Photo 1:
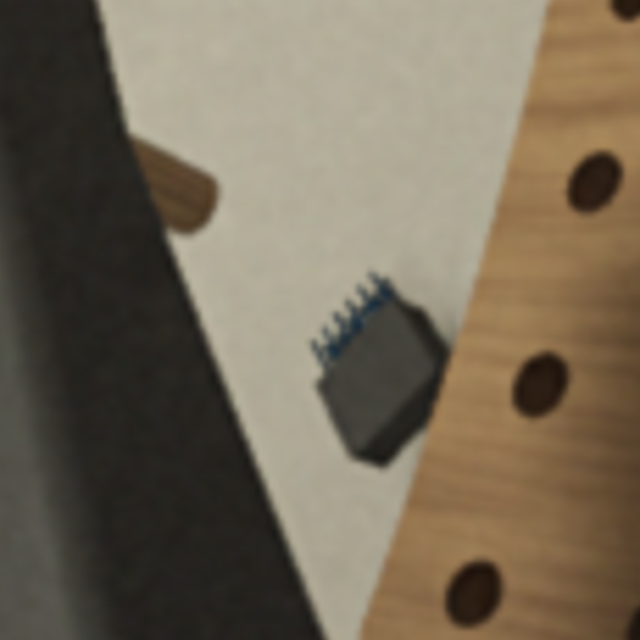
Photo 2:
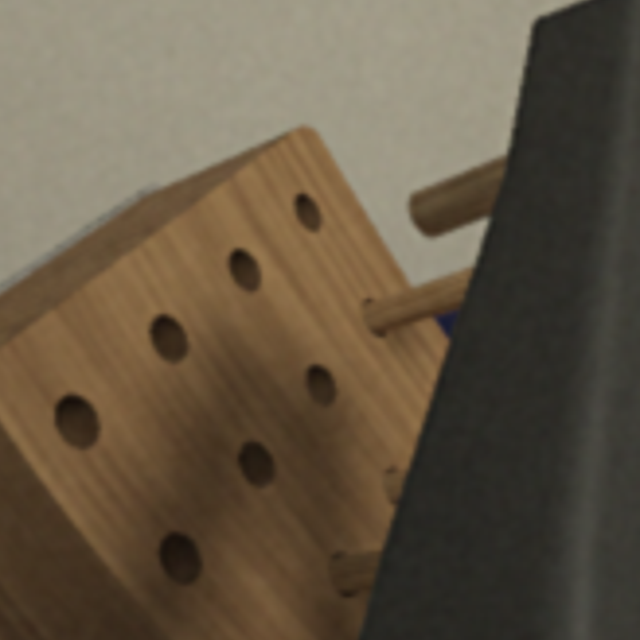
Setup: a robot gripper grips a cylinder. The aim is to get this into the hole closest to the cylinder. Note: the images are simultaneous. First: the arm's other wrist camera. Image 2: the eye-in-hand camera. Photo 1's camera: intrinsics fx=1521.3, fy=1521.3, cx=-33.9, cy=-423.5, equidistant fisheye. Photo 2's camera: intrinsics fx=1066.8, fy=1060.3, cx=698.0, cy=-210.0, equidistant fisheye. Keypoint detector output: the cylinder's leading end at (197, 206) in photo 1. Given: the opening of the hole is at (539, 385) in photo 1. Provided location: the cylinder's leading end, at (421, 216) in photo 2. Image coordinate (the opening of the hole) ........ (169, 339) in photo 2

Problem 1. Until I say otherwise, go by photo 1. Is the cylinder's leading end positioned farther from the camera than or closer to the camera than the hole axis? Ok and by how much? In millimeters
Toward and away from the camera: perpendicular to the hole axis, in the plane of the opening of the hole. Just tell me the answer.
Farther, 3 mm
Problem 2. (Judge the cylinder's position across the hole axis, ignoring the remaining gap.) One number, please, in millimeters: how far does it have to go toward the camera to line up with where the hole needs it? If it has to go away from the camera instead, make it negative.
+3 mm
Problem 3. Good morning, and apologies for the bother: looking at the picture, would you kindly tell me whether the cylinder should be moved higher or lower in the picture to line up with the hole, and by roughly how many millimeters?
Lower, by 1 mm
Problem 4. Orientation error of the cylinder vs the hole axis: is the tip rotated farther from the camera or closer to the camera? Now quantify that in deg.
Can't tell exactly from this view: probably between 7° closer and 23° farther. I'd look again from closer, or from another side.
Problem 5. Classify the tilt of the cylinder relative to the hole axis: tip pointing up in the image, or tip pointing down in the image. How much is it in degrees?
Unclear from this view: somewhere between 9° up and 22° down. A closer look or another angle would help.
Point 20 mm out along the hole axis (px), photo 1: (384, 317)
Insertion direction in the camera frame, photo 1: [0.78, 0.55, 0.28]
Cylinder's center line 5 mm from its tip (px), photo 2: (463, 199)
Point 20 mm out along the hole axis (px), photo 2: (294, 298)
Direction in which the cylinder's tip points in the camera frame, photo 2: [-0.88, 0.46, 0.14]
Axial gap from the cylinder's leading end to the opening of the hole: 38 mm
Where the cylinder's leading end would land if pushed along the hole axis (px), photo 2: (165, 309)
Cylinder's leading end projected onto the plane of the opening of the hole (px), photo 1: (520, 357)
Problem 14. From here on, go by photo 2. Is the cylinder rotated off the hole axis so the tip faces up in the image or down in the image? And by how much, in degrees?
0°
